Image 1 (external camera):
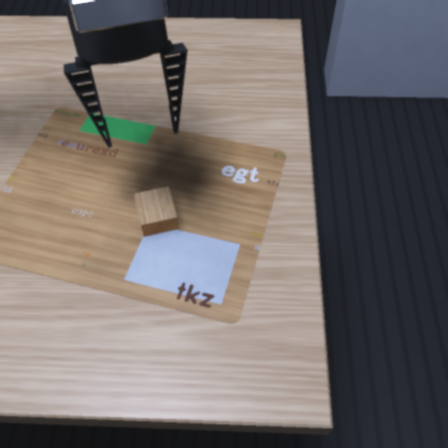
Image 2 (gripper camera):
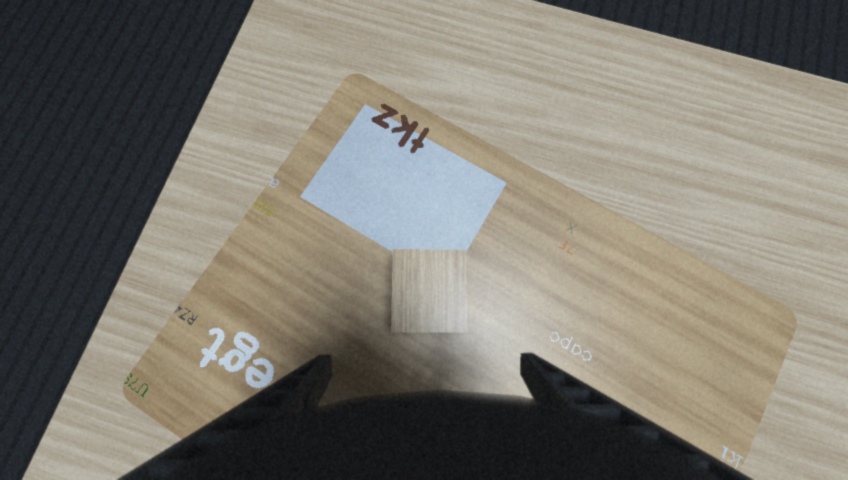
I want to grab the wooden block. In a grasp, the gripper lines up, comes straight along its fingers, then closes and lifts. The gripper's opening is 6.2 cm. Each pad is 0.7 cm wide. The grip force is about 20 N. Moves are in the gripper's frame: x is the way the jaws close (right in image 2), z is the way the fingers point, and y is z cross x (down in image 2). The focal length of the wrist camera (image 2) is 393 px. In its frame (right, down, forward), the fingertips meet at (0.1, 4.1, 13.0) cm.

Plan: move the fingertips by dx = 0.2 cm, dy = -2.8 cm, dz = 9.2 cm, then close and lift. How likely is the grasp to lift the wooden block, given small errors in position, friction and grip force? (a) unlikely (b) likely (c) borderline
c
